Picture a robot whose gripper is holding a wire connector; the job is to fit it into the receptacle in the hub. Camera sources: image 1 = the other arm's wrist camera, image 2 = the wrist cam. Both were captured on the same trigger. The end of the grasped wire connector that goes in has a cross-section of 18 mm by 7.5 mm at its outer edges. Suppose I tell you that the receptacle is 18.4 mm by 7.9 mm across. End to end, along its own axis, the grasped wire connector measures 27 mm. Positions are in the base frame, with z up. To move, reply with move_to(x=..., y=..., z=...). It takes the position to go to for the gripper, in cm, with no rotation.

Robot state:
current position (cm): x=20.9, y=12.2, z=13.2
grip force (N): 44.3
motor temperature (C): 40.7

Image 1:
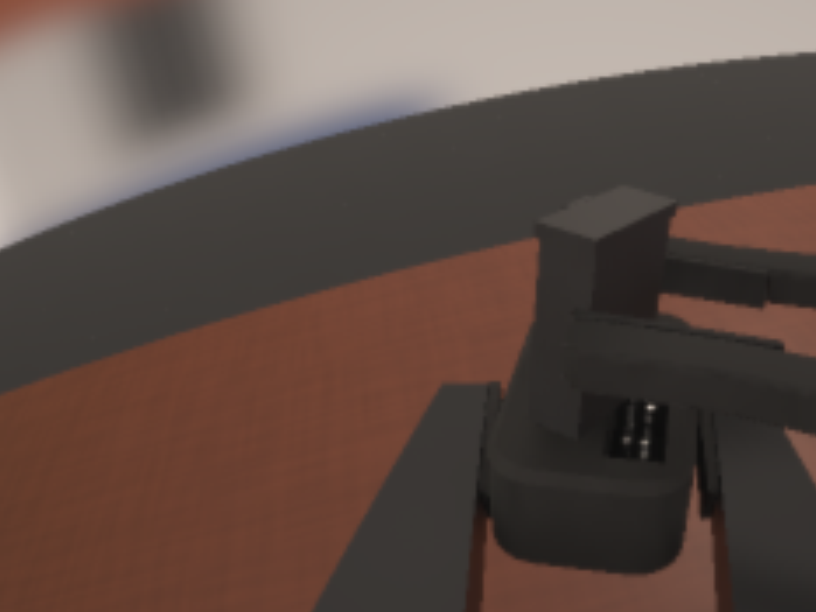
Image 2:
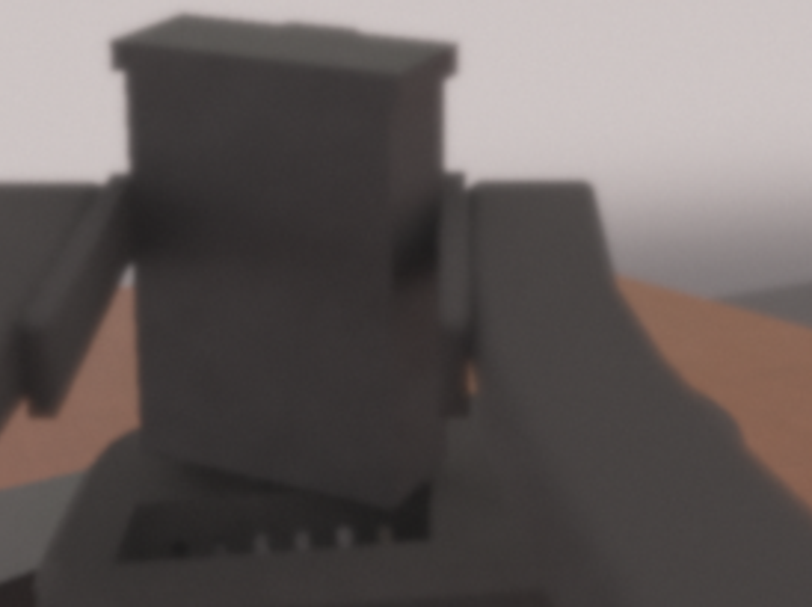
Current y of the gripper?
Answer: 12.2
